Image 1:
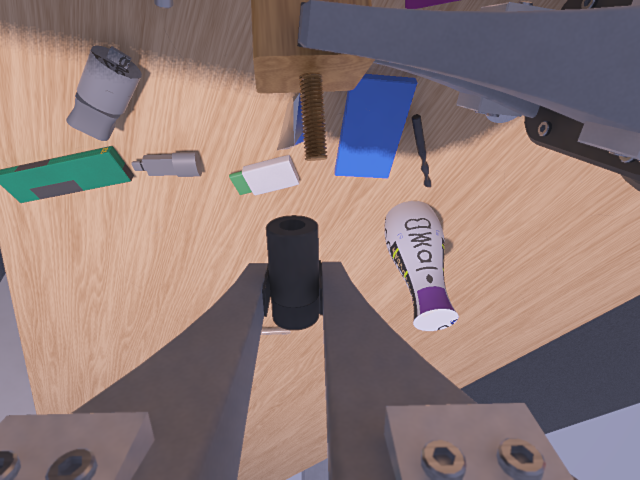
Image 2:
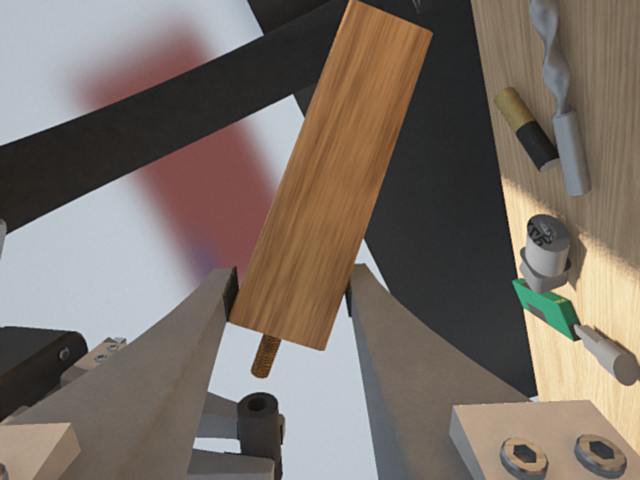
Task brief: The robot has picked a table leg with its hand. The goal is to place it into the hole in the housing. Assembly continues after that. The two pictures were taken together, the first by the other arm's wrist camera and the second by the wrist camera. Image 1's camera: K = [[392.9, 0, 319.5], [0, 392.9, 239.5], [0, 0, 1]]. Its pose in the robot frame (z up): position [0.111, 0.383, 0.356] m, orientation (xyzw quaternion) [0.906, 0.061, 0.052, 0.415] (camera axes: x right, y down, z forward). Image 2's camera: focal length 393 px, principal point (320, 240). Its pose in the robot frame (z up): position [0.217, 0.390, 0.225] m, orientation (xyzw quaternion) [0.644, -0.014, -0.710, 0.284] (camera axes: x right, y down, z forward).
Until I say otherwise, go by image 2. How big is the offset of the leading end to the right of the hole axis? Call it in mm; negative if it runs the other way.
+1.4

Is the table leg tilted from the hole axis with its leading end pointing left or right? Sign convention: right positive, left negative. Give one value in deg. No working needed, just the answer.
-21

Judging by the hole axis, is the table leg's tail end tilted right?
yes

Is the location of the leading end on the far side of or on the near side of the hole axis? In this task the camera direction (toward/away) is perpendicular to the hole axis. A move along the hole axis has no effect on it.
near side

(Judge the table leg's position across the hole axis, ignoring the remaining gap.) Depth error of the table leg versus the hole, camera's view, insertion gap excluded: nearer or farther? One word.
nearer
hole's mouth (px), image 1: (292, 224)
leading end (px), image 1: (316, 159)
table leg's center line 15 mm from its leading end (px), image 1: (312, 97)
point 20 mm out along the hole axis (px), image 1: (288, 147)
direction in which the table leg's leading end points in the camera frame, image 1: [0.07, 0.99, 0.09]
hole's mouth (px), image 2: (257, 404)
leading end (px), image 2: (259, 373)
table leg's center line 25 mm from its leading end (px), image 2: (285, 300)
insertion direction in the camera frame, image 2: [0.03, 0.97, 0.26]
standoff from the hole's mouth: 16.2 mm
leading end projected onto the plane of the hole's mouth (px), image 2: (262, 418)
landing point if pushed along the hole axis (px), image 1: (316, 219)

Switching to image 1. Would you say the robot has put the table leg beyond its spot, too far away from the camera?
Yes
